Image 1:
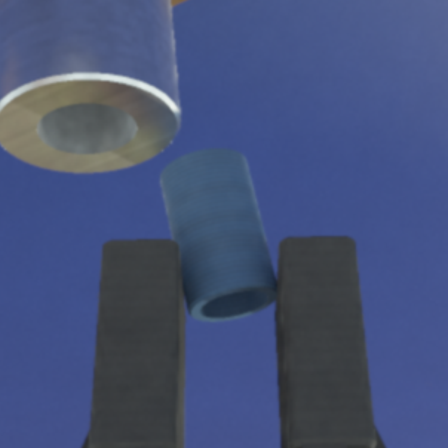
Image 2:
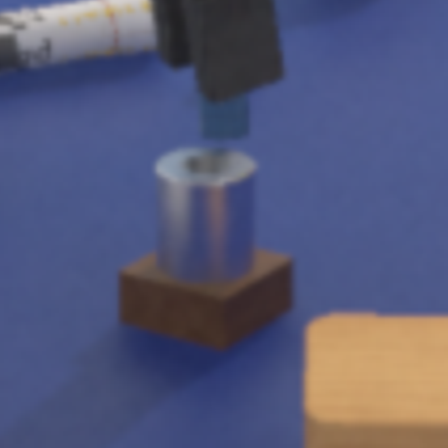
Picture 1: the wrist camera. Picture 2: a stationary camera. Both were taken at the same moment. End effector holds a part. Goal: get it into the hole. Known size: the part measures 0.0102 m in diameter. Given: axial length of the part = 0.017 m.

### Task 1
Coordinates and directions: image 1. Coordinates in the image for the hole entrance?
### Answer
[87, 129]

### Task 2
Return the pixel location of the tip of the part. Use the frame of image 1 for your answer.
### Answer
[203, 171]

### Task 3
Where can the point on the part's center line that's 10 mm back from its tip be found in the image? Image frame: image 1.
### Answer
[221, 249]

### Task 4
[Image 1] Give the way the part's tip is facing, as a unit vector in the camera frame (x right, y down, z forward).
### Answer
[-0.21, -0.91, 0.36]

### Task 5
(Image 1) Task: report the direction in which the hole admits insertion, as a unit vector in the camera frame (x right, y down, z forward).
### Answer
[-0.10, -0.92, 0.37]

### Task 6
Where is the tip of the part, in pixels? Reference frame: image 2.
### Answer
[224, 134]

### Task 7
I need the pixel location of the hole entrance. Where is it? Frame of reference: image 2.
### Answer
[205, 164]

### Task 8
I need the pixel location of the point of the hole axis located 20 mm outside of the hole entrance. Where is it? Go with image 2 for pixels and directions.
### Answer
[205, 69]

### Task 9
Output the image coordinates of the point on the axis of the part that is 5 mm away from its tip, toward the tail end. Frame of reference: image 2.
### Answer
[223, 110]

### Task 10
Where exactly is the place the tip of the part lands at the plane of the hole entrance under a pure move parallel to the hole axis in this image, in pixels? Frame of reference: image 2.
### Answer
[224, 137]

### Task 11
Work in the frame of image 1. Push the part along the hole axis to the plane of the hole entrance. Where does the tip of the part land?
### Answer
[203, 165]

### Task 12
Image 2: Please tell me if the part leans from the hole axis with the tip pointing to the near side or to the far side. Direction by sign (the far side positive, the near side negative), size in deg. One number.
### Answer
-6

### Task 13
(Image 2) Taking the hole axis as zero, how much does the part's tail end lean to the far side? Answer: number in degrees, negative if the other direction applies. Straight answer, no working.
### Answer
6

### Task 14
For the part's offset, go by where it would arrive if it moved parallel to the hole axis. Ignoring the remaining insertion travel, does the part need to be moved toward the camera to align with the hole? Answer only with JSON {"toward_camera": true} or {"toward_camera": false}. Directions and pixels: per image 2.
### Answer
{"toward_camera": true}

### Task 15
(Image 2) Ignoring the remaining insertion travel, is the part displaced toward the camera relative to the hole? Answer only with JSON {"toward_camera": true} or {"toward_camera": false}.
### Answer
{"toward_camera": false}

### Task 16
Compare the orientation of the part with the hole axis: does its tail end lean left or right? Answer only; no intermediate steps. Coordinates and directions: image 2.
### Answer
left

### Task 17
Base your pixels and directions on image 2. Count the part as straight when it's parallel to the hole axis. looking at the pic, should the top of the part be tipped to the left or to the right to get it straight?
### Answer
right

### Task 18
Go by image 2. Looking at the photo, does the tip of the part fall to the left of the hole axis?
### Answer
no

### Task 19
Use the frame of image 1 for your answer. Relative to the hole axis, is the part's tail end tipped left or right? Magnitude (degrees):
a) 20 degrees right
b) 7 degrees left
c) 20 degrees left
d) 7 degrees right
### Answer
d

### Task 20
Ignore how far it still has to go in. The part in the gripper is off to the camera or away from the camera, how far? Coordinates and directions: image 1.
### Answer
Away from the camera, 9.4 mm.

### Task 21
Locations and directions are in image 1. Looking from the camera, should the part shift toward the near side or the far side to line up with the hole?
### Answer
Near side
